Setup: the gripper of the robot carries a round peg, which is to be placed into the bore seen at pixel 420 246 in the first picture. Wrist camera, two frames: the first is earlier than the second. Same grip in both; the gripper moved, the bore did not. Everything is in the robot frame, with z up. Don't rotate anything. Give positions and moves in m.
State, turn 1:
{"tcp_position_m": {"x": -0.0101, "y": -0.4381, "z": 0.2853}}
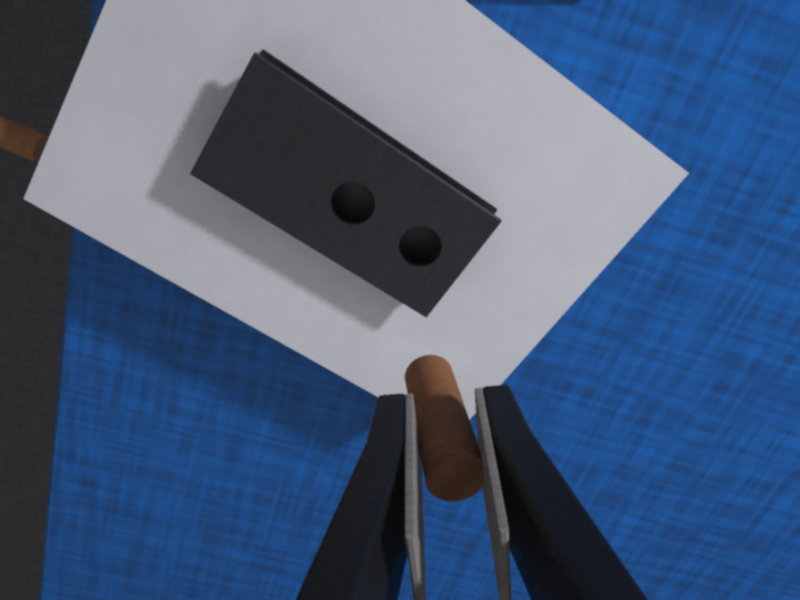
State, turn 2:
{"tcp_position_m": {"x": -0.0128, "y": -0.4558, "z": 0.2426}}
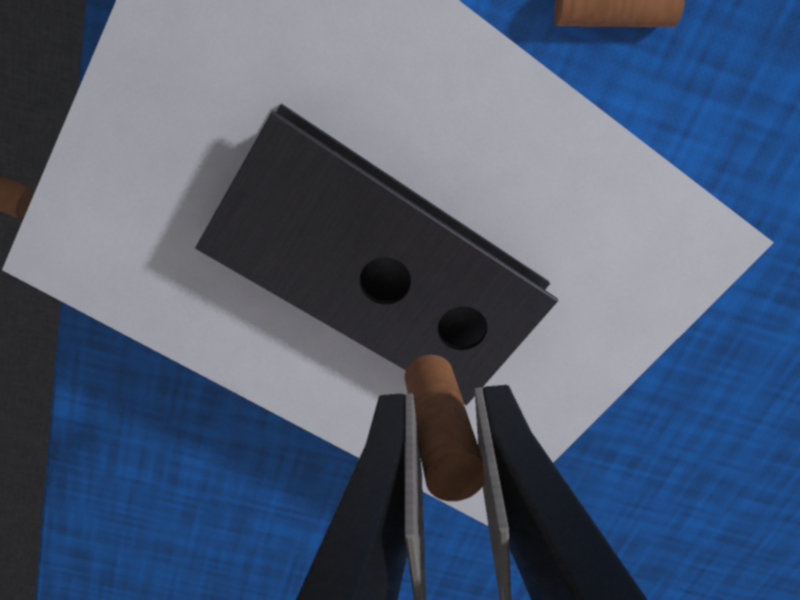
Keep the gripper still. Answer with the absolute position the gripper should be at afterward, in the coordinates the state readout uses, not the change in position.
{"x": -0.0128, "y": -0.4558, "z": 0.2426}

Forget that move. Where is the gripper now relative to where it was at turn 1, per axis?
{"x": -0.0027, "y": -0.0177, "z": -0.0427}
